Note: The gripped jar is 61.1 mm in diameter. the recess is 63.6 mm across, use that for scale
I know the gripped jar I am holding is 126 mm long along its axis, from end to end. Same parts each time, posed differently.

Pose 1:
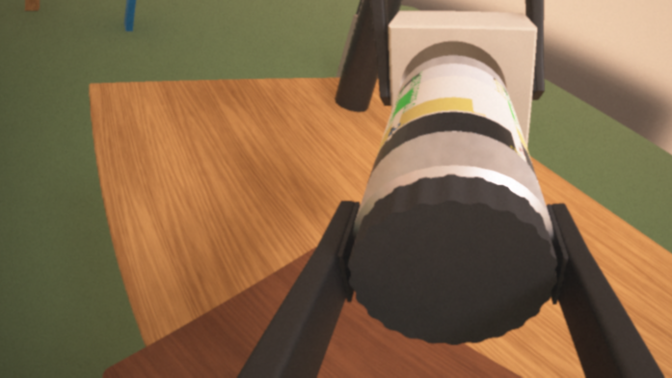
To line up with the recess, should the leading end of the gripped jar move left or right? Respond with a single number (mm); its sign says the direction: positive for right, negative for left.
0.0
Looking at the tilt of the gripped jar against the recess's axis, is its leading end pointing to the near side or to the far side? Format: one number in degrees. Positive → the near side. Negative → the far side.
0.0
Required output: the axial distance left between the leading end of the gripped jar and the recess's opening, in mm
25.0 mm

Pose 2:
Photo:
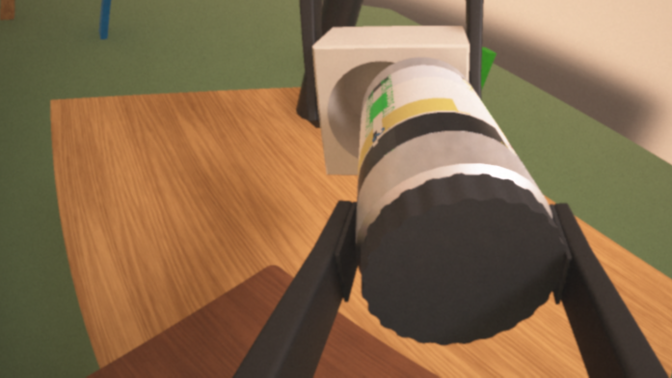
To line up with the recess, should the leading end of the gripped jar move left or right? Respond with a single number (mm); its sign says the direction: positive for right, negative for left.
-19.3
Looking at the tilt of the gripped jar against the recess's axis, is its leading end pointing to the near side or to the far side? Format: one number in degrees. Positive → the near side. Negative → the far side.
-1.6
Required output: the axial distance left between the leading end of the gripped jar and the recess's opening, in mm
8.1 mm

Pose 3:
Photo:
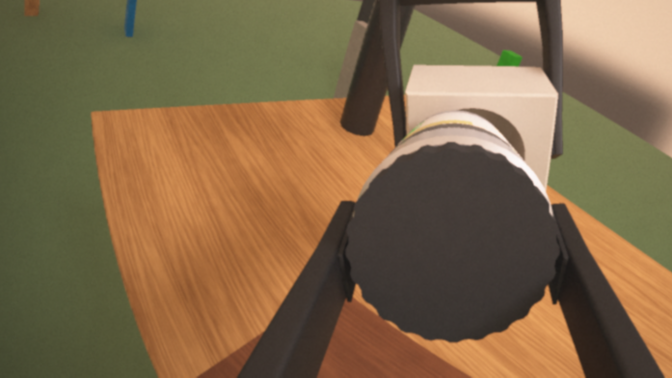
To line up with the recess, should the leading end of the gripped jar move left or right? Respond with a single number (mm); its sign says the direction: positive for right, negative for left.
9.4
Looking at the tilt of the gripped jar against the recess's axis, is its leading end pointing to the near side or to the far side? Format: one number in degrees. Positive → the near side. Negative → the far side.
-18.9
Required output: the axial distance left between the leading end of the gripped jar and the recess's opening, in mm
10.8 mm

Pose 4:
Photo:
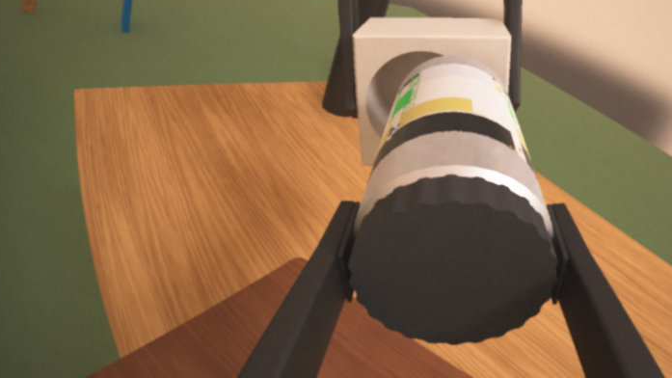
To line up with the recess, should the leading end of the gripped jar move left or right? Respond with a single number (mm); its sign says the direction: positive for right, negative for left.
-16.5
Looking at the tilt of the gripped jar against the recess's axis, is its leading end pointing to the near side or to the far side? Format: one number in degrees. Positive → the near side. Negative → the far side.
0.0
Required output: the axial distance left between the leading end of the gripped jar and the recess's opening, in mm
8.5 mm
